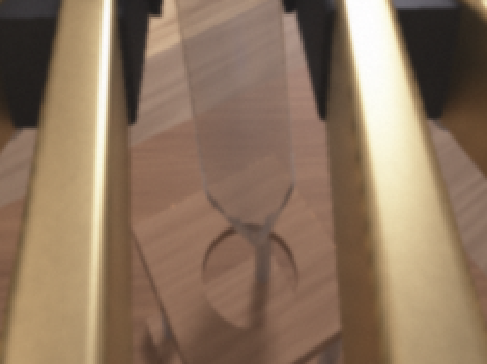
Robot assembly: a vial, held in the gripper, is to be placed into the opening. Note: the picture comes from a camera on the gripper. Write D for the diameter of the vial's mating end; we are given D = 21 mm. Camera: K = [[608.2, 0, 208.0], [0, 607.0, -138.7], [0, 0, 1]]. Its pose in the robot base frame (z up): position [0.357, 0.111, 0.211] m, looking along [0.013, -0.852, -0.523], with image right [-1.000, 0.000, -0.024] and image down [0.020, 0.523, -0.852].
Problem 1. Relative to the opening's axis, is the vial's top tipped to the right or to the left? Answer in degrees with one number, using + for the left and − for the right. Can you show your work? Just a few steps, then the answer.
Lower end at [255, 236]
50 mm back along its center line: [235, 66]
If it were straight, that would be at [260, 100]
The difference has a component of 25.7 px to the left
At about 4.98 px/mm, that's 25.7 / 4.98 = 5.2 mm
Its top leans asin(5.2 / 50) = 6° that way, so its lower end points to the right
Answer: 6

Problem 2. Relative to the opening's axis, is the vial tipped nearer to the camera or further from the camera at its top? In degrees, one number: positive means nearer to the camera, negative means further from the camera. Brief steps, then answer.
Lower end at [255, 236]
50 mm back along its center line: [235, 66]
If it were straight, that would be at [260, 100]
The difference has a component of 35.3 px further from the camera
At about 4.12 px/mm, that's 35.3 / 4.12 = 8.6 mm
Its top leans asin(8.6 / 50) = 10° that way, so its lower end points nearer to the camera
Answer: -10

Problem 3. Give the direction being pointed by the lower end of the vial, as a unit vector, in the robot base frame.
[-0.09, 0.18, -0.98]

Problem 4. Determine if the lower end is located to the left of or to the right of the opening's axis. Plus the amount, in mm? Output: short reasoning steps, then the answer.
Lower end at [255, 236], opening at [249, 272]
Gap along the axis ≈ 1.8 mm
Pushed straight in, it lands at [255, 239]
Its miss has a component of 5.1 px to the right
Scale that way ≈ 4.29 px/mm
Offset = 5.1 / 4.29 = 1.2 mm
Answer: right, 1.2 mm

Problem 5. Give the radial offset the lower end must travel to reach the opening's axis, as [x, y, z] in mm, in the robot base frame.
[1.8, 7.0, 0.0]

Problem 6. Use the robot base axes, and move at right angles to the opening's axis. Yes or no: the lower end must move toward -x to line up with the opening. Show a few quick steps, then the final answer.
Move to the right ≈ -1.2 mm, along [-1.00, 0.09, 0.00]
Move further from the camera ≈ -7.2 mm, along [-0.09, -1.00, 0.00]
x: -1.2 × -1.0 + -7.2 × -0.09 = 1.8 mm
Answer: no

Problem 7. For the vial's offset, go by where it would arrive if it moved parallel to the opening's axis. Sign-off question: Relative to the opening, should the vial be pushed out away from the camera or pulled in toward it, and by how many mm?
In toward the camera, 7.2 mm

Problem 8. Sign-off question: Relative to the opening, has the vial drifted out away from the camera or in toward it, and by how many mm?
Out away from the camera, 7.2 mm

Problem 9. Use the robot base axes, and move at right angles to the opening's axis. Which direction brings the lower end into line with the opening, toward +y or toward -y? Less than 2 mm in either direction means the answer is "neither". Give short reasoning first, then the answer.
Move to the right ≈ -1.2 mm, along [-1.00, 0.09, 0.00]
Move further from the camera ≈ -7.2 mm, along [-0.09, -1.00, 0.00]
y: -1.2 × 0.09 + -7.2 × -1.0 = 7.1 mm
Answer: +y
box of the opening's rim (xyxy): [202, 223, 297, 327]
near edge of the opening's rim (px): [247, 327]
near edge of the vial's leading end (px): [255, 246]
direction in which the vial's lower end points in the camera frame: [0.11, 0.93, 0.36]
